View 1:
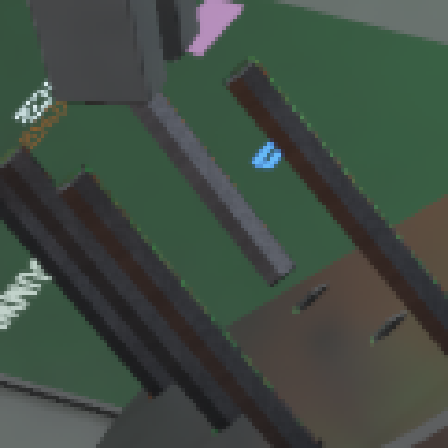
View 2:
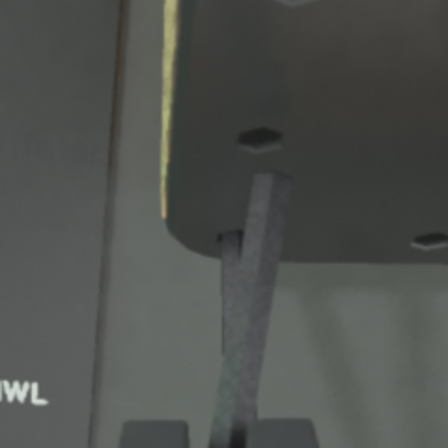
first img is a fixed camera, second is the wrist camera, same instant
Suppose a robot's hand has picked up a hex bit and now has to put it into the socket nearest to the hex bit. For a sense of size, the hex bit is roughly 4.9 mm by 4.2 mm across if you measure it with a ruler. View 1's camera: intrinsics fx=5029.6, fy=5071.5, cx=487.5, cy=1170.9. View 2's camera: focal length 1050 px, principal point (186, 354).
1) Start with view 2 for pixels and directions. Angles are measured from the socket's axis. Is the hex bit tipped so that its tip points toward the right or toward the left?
Its tip points toward the right.
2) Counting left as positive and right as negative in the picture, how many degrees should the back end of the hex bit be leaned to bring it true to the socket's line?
-11°
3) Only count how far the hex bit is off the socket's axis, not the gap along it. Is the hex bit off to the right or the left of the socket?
It's off to the right.
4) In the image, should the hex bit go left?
Yes
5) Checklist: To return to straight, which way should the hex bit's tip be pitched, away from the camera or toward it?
The tip should be pitched 4° away from the camera.
